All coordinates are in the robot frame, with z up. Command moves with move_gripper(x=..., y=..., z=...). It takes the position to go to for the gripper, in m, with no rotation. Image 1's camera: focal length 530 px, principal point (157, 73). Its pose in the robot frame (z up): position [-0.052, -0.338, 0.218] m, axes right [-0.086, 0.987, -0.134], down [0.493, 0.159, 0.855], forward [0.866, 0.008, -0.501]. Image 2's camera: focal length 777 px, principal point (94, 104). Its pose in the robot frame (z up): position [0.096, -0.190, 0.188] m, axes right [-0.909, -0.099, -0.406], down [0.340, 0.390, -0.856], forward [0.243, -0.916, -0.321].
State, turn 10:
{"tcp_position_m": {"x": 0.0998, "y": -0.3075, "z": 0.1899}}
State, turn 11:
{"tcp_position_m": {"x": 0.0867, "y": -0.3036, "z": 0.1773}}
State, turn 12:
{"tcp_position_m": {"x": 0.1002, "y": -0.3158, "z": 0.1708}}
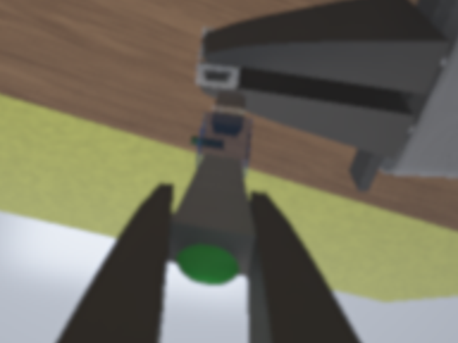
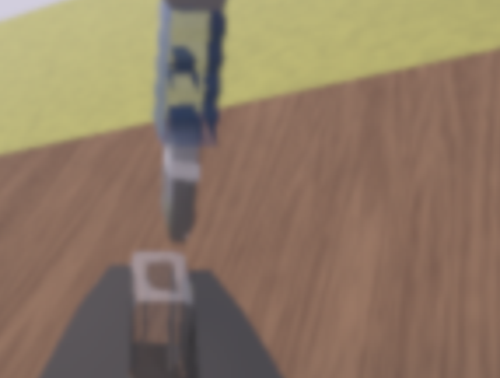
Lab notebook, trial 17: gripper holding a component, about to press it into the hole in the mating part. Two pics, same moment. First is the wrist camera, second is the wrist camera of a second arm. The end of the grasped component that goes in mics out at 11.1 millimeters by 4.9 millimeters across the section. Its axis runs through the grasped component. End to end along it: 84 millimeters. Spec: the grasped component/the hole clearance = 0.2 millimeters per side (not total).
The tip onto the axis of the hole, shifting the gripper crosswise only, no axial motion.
move_gripper(x=0.1021, y=-0.3217, z=0.1713)
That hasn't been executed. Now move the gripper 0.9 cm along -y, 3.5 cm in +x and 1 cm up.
move_gripper(x=0.1352, y=-0.3248, z=0.1808)
